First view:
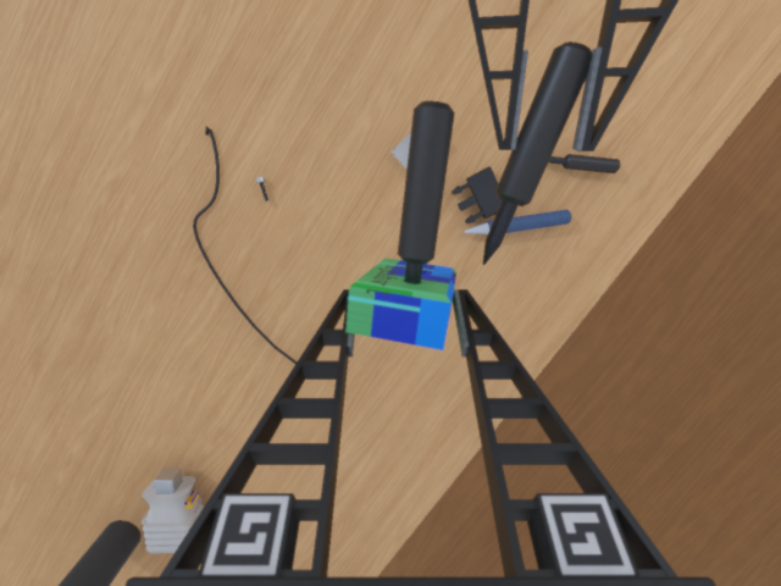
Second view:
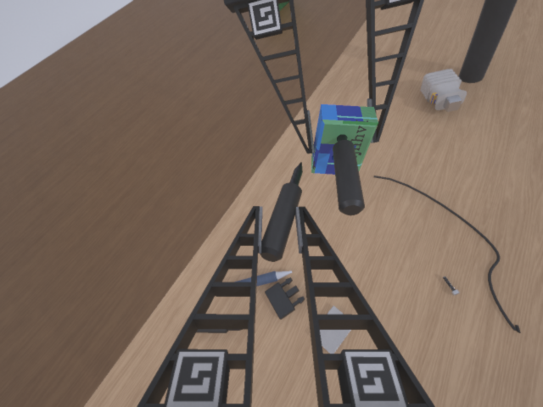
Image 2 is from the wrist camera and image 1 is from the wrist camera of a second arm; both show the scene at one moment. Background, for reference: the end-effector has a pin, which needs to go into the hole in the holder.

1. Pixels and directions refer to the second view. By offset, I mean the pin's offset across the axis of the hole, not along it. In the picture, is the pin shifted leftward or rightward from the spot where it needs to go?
It's shifted leftward.
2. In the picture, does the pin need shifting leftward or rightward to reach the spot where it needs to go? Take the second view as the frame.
It needs shifting rightward.
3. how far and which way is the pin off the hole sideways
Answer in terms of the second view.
23.5 mm left
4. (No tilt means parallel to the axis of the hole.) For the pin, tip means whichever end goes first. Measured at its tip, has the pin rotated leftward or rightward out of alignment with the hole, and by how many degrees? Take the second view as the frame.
Rightward, 12°
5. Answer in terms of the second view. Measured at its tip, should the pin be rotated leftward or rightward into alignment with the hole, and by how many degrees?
Leftward, 12°
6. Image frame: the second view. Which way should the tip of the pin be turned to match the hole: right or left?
Left
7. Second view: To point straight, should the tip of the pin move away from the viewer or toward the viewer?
toward
